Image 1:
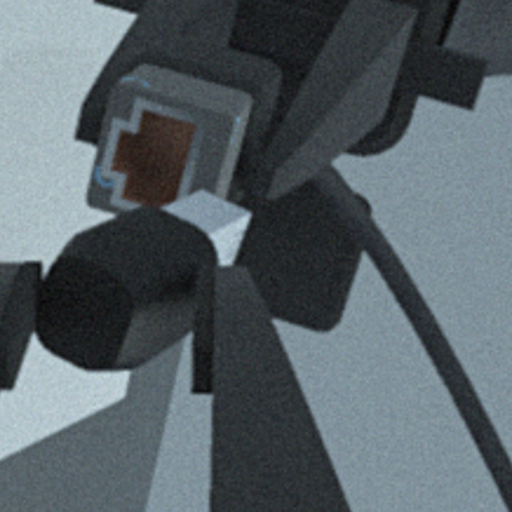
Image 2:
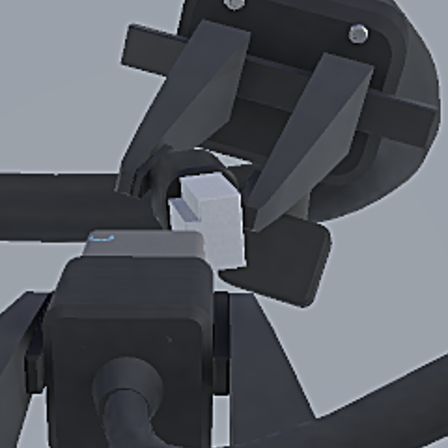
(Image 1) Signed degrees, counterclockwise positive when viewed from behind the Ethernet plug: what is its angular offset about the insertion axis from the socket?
-5.0
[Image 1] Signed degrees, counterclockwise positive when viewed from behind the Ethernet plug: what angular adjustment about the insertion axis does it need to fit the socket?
+5.0
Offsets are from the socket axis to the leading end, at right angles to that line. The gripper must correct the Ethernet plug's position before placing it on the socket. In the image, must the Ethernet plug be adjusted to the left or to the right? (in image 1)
To the left
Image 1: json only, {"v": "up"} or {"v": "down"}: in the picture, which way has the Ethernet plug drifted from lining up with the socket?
{"v": "down"}
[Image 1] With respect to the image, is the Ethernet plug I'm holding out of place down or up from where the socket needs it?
down
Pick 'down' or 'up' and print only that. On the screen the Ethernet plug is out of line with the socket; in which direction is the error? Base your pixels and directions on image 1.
down
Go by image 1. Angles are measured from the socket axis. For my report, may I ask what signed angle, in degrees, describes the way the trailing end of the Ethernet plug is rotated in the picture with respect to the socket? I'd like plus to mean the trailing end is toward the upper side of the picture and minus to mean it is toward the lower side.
+2.8°
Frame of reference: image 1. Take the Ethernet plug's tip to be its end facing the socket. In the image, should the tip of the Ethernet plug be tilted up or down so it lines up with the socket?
up
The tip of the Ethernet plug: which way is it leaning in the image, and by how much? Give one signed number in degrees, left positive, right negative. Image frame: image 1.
-12.0°
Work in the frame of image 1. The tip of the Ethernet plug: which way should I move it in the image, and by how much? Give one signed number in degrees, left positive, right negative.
12.0°
